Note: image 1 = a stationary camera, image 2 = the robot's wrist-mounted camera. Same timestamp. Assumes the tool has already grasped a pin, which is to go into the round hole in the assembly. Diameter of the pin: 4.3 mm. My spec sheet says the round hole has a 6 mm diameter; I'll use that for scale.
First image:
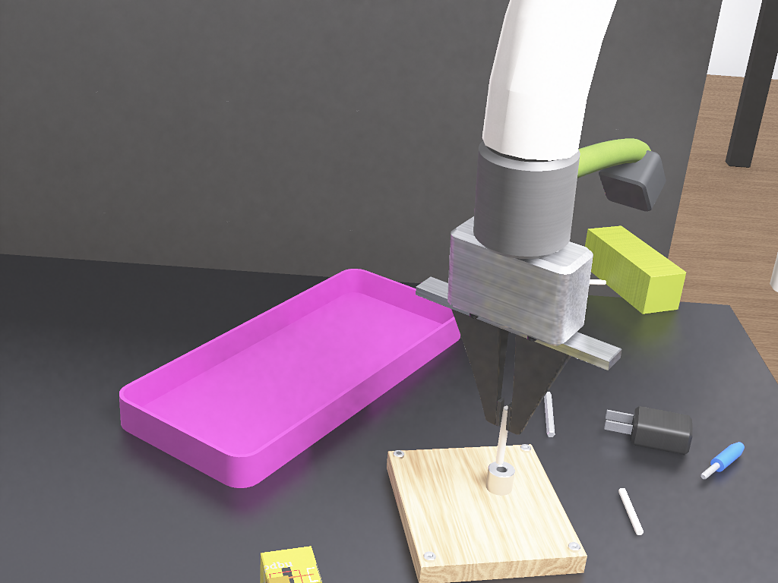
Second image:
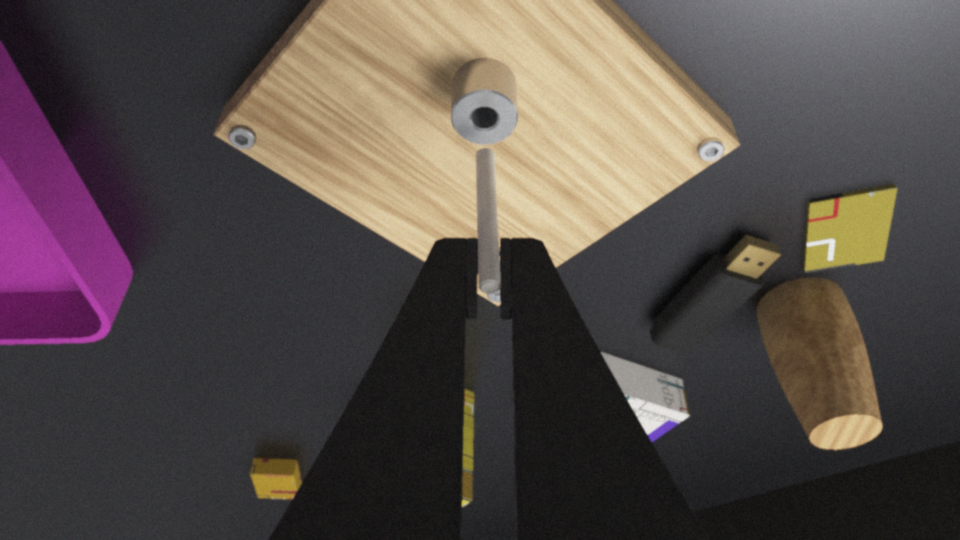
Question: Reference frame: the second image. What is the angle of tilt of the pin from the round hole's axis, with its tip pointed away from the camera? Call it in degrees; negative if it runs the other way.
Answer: -3
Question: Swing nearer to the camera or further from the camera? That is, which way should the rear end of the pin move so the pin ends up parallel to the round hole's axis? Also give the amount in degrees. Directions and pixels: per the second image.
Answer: nearer, 3 deg
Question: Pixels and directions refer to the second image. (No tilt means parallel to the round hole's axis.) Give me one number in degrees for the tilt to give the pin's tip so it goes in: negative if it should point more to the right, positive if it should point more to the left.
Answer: -2°
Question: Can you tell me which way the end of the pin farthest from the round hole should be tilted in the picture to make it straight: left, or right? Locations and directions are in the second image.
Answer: Left
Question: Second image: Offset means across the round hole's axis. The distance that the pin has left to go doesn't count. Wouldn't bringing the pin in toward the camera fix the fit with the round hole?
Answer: Yes
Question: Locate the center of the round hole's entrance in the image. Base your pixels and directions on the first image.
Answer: (501, 468)
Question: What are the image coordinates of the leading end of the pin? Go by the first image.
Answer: (499, 462)
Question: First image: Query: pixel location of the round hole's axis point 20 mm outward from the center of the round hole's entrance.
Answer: (505, 439)
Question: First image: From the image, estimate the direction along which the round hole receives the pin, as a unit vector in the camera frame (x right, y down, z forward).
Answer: [-0.07, 0.89, 0.45]
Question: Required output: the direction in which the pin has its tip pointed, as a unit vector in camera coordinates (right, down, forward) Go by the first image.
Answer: [-0.06, 0.86, 0.50]
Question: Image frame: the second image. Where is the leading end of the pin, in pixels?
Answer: (484, 153)
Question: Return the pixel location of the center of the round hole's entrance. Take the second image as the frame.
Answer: (484, 119)
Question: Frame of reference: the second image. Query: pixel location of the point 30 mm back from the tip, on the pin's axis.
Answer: (488, 256)
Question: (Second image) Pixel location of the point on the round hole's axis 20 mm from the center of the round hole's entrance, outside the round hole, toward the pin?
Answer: (484, 177)
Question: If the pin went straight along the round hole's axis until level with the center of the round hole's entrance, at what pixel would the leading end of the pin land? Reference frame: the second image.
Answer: (485, 134)
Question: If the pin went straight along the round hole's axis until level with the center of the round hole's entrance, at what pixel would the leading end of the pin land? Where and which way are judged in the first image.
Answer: (497, 472)
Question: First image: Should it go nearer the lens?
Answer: No
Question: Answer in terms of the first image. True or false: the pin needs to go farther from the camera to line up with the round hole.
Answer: True
